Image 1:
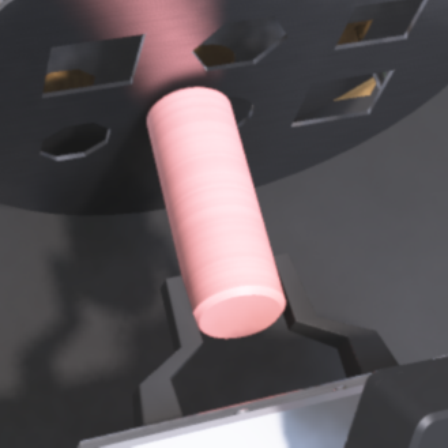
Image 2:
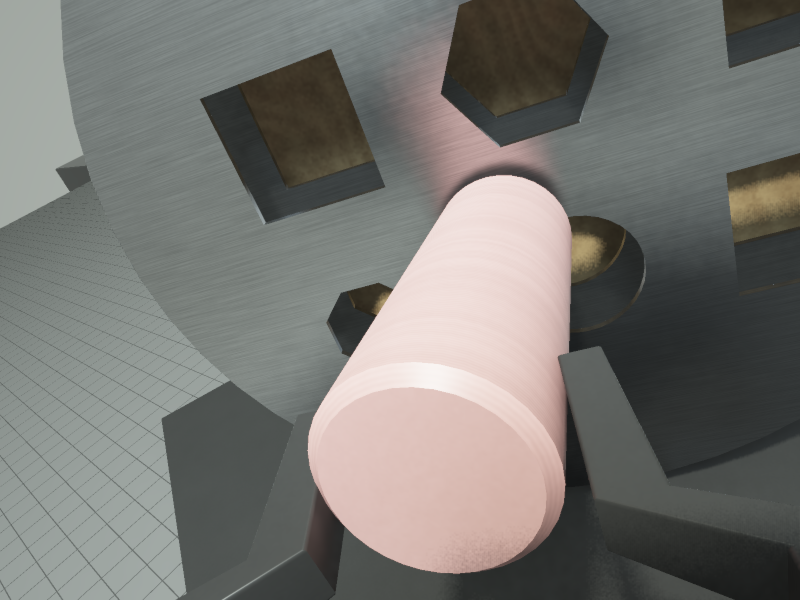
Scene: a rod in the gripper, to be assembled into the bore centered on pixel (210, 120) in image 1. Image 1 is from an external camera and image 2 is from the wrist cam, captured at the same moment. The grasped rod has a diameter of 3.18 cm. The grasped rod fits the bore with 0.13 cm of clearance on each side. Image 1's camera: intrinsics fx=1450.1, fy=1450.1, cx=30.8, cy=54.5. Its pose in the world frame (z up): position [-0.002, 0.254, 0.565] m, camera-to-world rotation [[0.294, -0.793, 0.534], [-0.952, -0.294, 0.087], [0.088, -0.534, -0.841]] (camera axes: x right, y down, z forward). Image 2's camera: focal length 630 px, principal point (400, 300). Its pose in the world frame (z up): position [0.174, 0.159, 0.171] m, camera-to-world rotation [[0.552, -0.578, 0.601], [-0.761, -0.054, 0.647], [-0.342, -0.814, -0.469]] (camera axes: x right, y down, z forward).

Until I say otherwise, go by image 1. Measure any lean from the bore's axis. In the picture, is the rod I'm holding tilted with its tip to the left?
No
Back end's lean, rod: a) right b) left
b
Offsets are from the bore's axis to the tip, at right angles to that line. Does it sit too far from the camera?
No.
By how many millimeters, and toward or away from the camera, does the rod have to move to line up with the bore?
22 mm away from the camera.
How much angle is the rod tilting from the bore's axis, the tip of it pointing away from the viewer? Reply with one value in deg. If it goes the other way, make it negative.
10
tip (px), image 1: (187, 111)
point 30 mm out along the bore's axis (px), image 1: (233, 188)
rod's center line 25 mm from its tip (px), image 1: (201, 164)
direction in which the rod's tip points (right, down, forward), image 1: [-0.13, -0.75, 0.65]
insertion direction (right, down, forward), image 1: [-0.22, -0.83, 0.51]
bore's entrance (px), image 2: (575, 277)
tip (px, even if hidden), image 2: (503, 238)
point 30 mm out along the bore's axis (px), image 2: (595, 346)
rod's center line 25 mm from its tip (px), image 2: (491, 278)
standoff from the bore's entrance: 4 mm
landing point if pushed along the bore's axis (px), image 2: (503, 230)
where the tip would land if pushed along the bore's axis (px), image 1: (184, 102)
